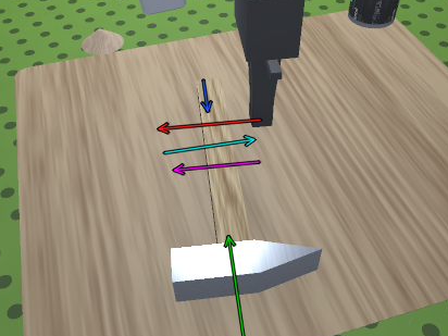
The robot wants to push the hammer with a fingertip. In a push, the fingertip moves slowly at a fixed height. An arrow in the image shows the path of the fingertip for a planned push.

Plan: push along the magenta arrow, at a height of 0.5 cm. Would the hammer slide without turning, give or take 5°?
No
